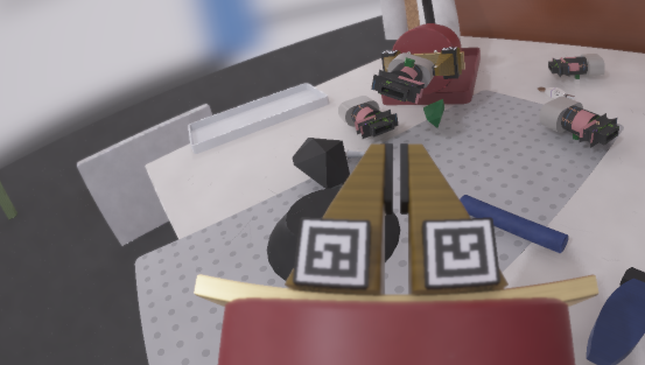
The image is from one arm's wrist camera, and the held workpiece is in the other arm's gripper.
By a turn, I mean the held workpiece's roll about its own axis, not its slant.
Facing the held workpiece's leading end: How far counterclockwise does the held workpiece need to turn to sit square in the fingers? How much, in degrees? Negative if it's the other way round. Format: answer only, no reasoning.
+20
